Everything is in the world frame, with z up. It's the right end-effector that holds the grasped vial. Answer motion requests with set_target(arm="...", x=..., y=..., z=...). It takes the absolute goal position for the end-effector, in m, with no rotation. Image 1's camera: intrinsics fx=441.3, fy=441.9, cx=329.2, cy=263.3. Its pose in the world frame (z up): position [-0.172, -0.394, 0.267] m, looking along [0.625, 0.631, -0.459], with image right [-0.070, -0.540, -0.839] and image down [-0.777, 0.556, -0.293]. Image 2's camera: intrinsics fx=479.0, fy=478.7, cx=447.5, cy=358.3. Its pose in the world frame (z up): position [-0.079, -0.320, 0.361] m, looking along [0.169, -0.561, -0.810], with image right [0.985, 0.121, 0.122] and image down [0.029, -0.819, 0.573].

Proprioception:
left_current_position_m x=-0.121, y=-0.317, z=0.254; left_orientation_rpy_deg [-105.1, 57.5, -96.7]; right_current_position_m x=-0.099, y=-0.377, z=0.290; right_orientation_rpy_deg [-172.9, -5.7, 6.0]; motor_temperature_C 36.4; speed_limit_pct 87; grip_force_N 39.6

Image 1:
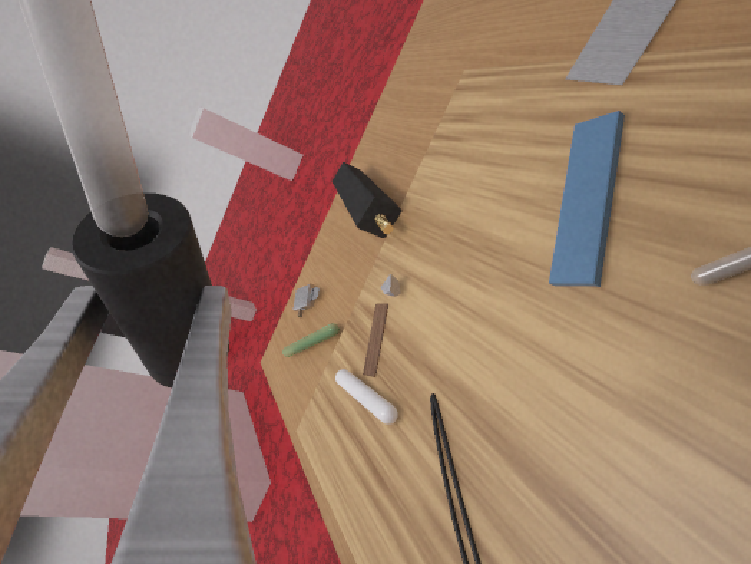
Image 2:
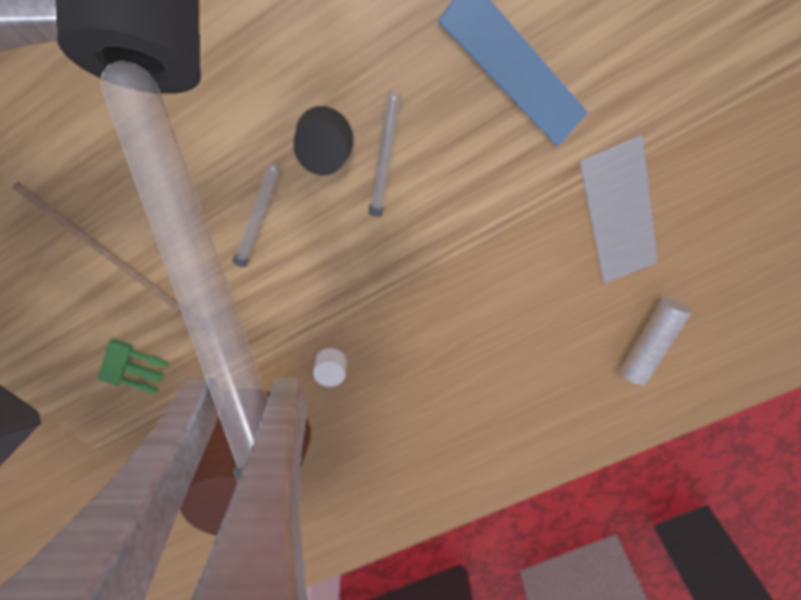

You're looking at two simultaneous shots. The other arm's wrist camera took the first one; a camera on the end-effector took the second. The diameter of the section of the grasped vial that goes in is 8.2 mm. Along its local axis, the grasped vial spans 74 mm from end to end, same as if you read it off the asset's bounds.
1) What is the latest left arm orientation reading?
[-105.1, 57.5, -96.7]
